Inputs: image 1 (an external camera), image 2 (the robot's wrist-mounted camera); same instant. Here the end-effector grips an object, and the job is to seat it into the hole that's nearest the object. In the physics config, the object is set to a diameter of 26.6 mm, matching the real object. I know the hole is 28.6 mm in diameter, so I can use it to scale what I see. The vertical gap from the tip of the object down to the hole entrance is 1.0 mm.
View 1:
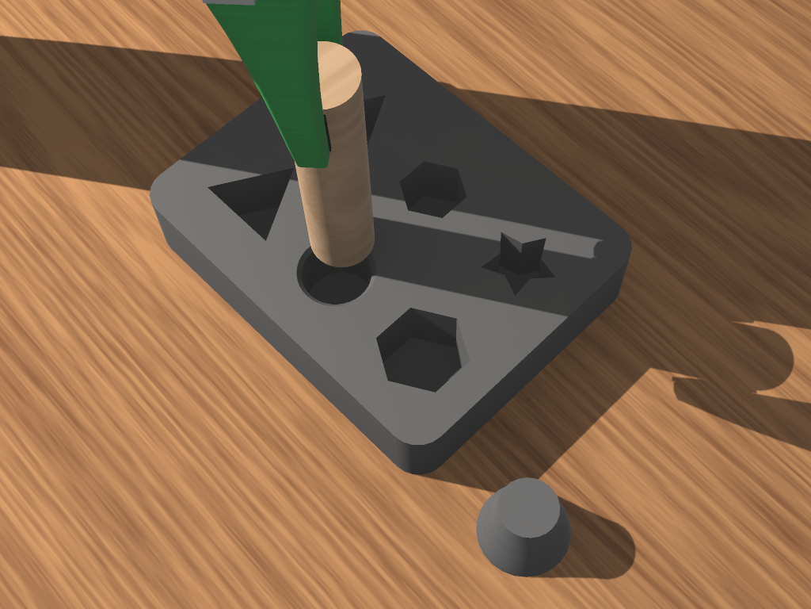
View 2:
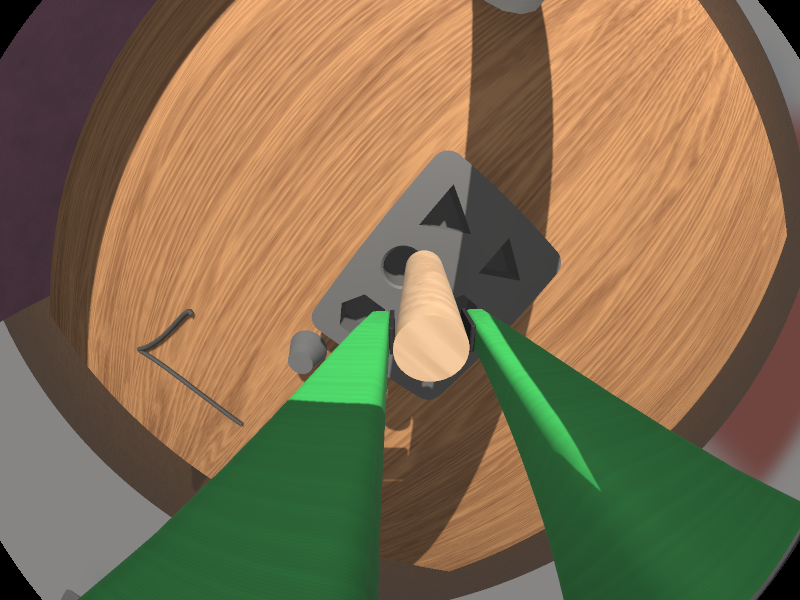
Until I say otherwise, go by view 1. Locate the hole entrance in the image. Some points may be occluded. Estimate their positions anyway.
(336, 271)

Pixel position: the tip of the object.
(342, 238)

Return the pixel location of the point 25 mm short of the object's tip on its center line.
(338, 208)

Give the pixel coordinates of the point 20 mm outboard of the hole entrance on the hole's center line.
(332, 245)

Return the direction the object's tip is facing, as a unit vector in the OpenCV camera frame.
[0.01, 0.41, 0.91]

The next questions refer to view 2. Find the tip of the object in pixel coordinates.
(424, 268)

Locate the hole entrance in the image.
(403, 267)

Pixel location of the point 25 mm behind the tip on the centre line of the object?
(425, 278)

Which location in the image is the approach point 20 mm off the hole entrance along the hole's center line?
(403, 274)

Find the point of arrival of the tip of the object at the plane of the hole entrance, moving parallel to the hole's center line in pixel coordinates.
(424, 268)

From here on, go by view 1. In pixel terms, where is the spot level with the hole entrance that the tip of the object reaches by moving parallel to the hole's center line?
(342, 239)

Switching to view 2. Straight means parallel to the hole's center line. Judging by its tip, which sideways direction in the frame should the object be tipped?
Left

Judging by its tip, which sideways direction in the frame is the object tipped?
Right

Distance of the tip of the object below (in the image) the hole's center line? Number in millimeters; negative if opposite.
0.4

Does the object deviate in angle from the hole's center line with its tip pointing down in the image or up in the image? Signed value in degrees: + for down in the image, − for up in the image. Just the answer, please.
-1
